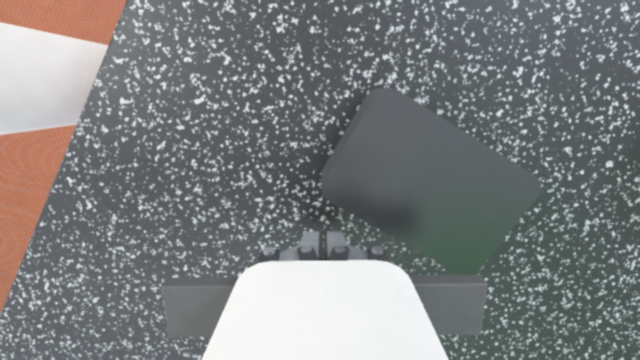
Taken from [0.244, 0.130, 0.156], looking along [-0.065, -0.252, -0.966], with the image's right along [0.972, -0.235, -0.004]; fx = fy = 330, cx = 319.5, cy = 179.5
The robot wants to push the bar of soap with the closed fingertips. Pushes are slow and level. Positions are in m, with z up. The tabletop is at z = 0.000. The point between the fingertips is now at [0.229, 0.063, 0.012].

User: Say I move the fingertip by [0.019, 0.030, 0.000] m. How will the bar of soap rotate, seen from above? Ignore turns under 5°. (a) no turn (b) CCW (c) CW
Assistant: c
